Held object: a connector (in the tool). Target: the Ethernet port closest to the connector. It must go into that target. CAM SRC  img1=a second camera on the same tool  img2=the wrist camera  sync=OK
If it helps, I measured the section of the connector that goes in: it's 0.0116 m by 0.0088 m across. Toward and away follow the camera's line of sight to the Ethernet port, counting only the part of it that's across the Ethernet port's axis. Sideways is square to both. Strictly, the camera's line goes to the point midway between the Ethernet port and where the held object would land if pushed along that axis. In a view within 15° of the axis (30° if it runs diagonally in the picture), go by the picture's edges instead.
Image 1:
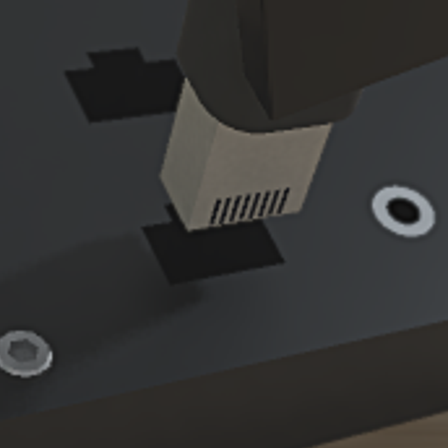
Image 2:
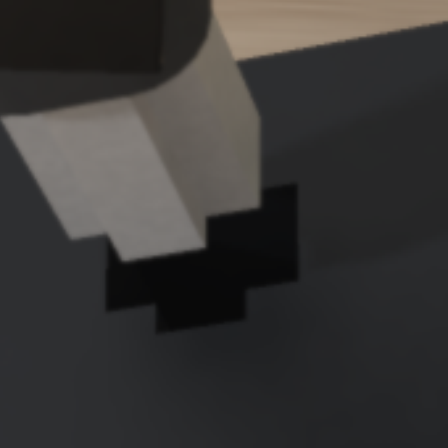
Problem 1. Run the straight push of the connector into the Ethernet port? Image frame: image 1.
Yes. It's lined up and straight, so push it straight in.
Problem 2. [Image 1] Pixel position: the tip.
[230, 196]
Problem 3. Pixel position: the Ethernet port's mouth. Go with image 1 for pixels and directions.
[214, 245]
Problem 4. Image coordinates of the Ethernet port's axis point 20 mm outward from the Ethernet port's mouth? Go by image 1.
[260, 97]
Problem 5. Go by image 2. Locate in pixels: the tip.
[166, 180]
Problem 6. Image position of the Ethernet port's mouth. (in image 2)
[201, 247]
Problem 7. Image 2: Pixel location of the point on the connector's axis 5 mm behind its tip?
[140, 129]
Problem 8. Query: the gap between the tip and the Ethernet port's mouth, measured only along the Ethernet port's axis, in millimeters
7
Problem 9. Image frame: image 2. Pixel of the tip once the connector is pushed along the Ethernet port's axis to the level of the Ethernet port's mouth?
[200, 247]
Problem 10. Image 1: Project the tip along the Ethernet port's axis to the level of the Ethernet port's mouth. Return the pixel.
[214, 245]
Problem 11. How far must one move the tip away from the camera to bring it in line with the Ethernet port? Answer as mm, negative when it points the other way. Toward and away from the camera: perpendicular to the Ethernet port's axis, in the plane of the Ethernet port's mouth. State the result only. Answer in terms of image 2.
0
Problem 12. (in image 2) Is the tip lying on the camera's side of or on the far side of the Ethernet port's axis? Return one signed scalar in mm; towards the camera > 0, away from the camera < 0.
0
